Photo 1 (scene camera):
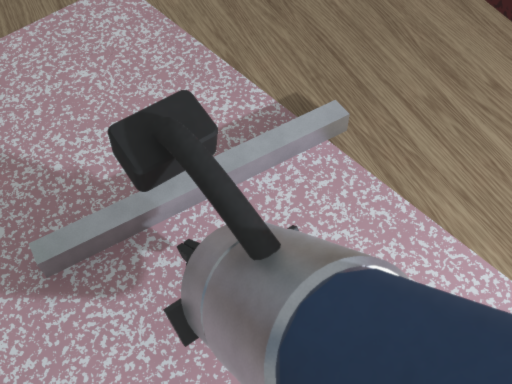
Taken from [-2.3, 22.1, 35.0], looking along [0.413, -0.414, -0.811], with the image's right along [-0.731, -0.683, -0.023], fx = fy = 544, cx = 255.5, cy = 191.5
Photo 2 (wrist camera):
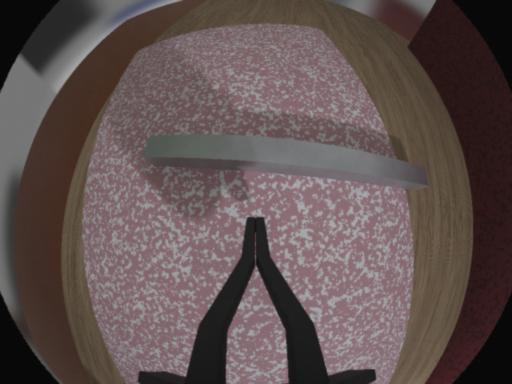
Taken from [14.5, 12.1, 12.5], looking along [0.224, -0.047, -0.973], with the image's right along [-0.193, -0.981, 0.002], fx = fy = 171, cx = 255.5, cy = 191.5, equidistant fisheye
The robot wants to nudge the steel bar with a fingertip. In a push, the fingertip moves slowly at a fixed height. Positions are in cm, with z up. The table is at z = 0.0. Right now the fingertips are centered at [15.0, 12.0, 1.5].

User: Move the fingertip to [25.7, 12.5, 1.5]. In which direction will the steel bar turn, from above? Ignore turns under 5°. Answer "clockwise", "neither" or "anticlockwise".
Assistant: clockwise

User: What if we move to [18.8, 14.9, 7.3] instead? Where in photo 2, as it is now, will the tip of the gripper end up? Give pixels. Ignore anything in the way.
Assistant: [165, 130]

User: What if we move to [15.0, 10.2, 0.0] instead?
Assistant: [278, 219]
